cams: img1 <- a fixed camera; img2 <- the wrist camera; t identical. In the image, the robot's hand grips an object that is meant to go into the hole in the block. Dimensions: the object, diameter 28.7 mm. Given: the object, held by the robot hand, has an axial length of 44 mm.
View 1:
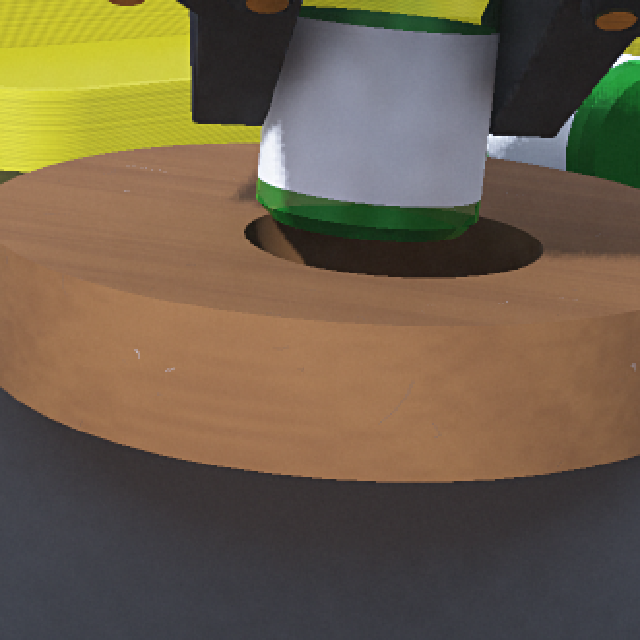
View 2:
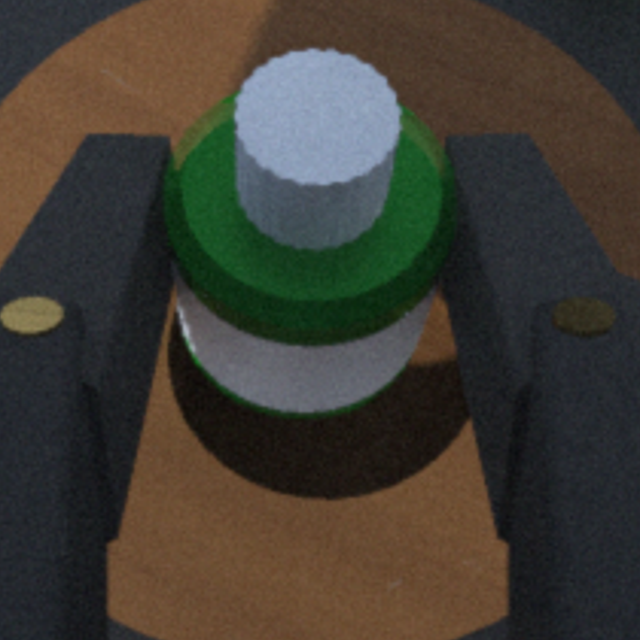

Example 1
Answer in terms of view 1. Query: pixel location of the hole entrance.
(394, 238)

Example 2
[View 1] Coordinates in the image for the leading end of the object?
(366, 222)

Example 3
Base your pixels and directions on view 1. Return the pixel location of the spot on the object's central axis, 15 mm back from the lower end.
(377, 105)

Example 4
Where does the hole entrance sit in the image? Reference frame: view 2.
(326, 348)

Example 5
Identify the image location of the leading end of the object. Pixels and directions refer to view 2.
(301, 313)

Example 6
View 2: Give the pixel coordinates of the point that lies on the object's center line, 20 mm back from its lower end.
(307, 240)

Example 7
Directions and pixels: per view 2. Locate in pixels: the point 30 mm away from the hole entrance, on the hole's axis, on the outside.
(327, 252)

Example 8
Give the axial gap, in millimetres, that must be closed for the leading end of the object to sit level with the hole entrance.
1 mm

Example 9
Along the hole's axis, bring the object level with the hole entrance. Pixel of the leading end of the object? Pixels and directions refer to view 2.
(301, 316)

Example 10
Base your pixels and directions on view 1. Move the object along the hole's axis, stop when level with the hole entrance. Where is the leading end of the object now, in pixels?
(365, 230)

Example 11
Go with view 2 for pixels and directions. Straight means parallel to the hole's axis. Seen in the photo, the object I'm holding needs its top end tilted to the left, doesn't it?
Yes

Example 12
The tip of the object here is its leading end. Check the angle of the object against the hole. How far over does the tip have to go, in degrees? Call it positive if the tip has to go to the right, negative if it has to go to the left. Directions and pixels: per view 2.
+3°

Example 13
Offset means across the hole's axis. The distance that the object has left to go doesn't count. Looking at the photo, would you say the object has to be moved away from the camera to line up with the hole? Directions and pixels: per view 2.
No

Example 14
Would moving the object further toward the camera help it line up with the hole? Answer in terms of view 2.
Yes

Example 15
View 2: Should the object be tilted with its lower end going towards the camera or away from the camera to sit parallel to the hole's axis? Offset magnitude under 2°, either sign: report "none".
Away
